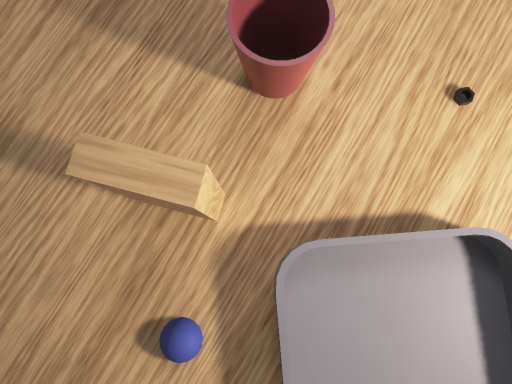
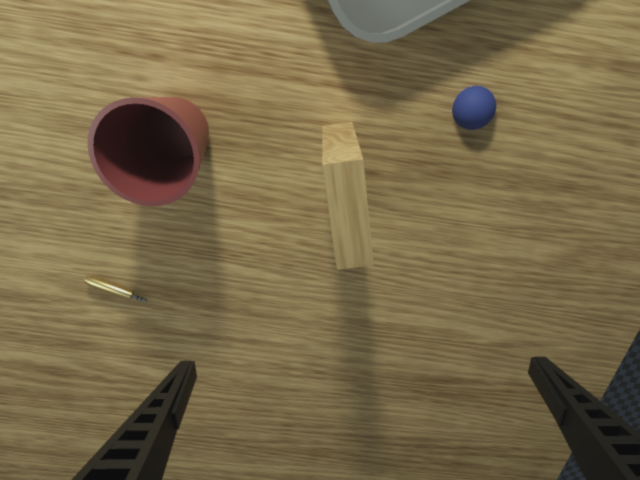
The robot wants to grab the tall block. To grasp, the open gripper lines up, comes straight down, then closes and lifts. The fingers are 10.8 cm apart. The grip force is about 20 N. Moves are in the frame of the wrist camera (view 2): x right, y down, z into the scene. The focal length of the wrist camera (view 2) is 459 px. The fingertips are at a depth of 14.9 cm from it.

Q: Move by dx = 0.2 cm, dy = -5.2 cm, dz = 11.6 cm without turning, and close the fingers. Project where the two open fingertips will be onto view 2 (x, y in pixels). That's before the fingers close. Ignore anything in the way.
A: (253, 222) and (441, 219)

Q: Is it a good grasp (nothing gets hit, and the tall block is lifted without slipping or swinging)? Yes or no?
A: No

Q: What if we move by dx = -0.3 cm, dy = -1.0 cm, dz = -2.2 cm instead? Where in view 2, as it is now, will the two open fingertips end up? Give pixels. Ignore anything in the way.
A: (165, 354) and (556, 349)

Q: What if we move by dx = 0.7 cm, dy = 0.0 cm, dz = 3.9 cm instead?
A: (238, 341) and (502, 338)

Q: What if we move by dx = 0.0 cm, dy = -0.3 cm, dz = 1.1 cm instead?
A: (204, 352) and (514, 348)

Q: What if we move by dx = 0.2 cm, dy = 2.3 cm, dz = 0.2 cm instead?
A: (205, 437) and (533, 434)

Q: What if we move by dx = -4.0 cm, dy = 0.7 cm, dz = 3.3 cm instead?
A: (117, 361) and (389, 358)

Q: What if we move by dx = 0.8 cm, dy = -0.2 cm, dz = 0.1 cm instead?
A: (221, 361) and (552, 357)
